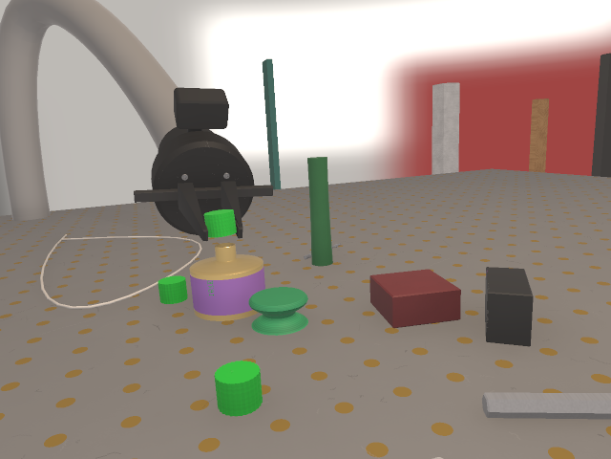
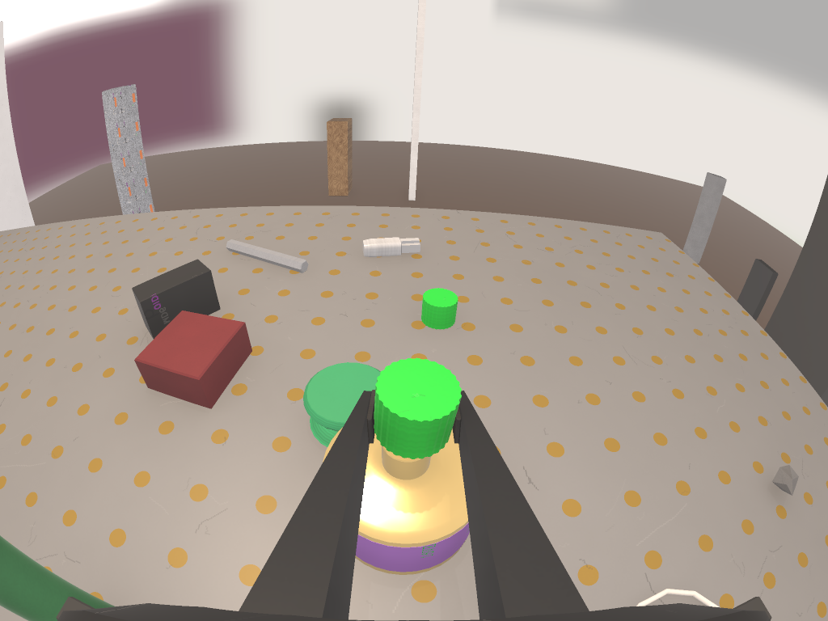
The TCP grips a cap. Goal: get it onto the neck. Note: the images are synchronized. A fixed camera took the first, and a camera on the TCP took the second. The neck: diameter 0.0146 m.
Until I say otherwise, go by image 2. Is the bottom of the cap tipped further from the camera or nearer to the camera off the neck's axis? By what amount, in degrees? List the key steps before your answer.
If it were straight, the cap would be seen about 38° from end-on
It's seen about 38° from end-on
Its tail end leans 38 - 38 = 0°
Answer: 0 degrees

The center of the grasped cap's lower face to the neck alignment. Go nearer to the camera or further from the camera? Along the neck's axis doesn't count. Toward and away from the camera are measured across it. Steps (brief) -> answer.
Image 2: bottom at (412, 426), neck at (407, 440)
Image 1: bottom at (222, 234), neck at (224, 245)
Let g be the gap along the axis, d the offset away from image 2's camera, and s the offset to the right in image 2
s ≈ 1.1 mm
In image 2 it looks 3.7 mm out along the axis: 0.59 g + 0.81 d - 0.01 s = 3.7
In image 1 it looks 7.9 mm out along the axis: 0.97 g - 0.22 d - 0.02 s = 7.9
Solving: g = 7.9 mm, d = -1.2 mm
Answer: Further

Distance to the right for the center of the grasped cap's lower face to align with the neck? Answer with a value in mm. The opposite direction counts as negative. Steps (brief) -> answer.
Bottom at (412, 426), neck at (407, 440)
Gap along the axis ≈ 7.8 mm
Pushed straight on, it lands at (411, 443)
Its miss has a component of 4.0 px to the right
Scale that way ≈ 3.56 px/mm
Offset = 4.0 / 3.56 = 1.1 mm
Answer: -1.1

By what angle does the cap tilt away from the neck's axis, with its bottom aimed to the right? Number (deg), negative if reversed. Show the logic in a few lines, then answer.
Bottom at (412, 426)
10 mm back along its center line: (416, 402)
If it were straight, that would be at (414, 402)
The difference has a component of 2.4 px to the right
At about 4.05 px/mm, that's 2.4 / 4.05 = 0.6 mm
Its tail end leans asin(0.6 / 10) = 3° that way, so its bottom points to the left
Answer: -3
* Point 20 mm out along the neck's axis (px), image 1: (222, 217)
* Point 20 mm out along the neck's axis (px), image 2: (410, 392)
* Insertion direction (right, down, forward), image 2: [-0.05, 0.82, 0.57]
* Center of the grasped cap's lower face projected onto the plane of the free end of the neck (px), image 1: (223, 244)
